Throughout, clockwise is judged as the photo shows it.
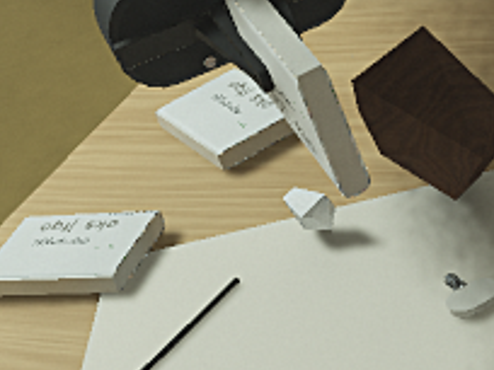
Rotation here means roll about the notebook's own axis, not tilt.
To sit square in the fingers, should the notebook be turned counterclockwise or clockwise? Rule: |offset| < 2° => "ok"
clockwise
